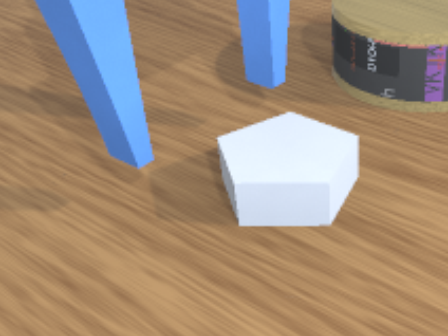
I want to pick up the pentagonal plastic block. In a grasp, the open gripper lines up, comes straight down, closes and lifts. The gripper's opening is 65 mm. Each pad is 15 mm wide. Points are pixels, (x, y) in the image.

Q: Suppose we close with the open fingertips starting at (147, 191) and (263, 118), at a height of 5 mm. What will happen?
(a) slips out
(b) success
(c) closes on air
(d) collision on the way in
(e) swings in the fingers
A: c
